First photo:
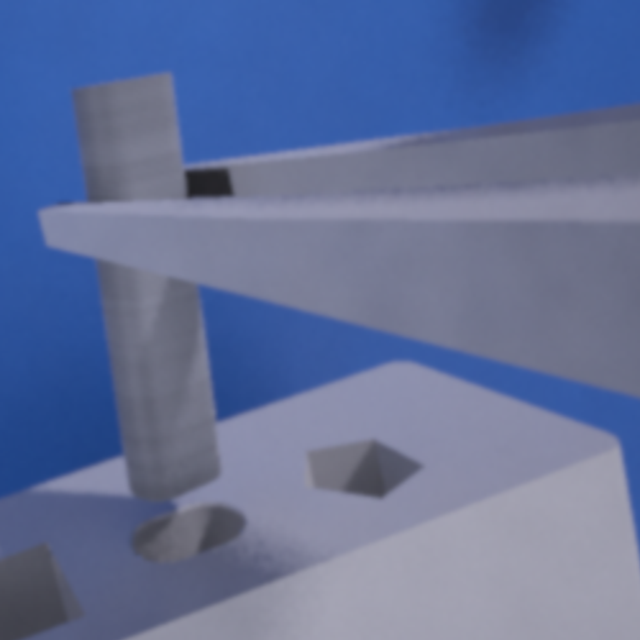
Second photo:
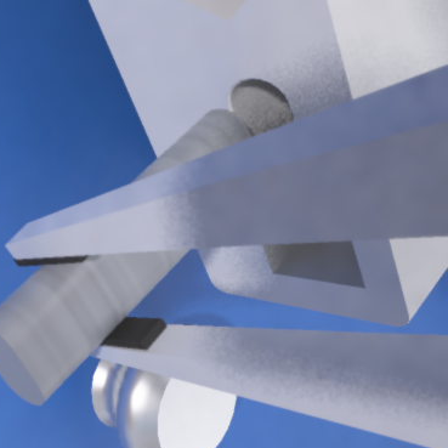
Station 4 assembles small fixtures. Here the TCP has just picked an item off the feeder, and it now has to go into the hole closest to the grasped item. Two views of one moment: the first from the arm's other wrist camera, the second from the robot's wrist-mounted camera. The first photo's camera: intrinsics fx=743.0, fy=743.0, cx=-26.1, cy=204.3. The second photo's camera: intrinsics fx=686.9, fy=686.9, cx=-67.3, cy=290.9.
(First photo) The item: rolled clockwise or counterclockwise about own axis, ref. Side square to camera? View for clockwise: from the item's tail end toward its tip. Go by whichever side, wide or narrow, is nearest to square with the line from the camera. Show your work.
Across its tip, its midline runs from [134, 495] to [213, 461]
Square to the camera, that would run from [125, 480] to [226, 475]
So it's rolled about 35° counterclockwise
So: Counterclockwise
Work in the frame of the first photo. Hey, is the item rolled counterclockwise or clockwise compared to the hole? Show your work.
Across its tip, its midline runs from [134, 495] to [213, 461]
Matched to the hole, that would run from [129, 490] to [220, 465]
So it's rolled about 13° counterclockwise
So: Counterclockwise
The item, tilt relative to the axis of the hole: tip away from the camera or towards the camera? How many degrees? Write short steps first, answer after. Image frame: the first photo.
If it were straight, the item would be seen about 61° from end-on
It's seen about 60° from end-on
Its tail end leans 61 - 60 = 1° towards the camera, so its tip points away from the camera
So: Away, 1°
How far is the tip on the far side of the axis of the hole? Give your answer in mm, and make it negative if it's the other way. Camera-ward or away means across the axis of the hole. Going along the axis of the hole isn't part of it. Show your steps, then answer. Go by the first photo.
The first photo: tip at [175, 477], hole at [187, 530]
The second photo: tip at [231, 145], hole at [263, 122]
Let g be the gap along the axis, d the offset away from the first photo's camera, and s the offset to the right in the first photo
s ≈ 0.1 mm
In the first photo it looks 7.0 mm out along the axis: 0.85 g + 0.53 d = 7.0
In the second photo it looks -1.2 mm across the axis (right is positive): -0.86 d - 0.51 s = -1.2
Solving: g = 7.4 mm, d = 1.3 mm
So: 1.3
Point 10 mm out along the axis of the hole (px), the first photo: [171, 465]
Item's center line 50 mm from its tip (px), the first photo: [128, 132]
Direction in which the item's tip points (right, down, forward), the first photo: [0.16, 0.98, 0.14]
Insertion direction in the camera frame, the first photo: [0.25, 0.96, 0.11]
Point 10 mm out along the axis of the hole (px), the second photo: [230, 158]
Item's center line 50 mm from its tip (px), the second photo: [41, 334]
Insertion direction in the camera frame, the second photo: [0.68, -0.67, 0.29]
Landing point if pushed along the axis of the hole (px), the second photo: [255, 119]
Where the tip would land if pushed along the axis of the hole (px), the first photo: [186, 525]
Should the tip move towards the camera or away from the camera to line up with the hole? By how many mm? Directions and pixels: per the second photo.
Towards, 0.5 mm
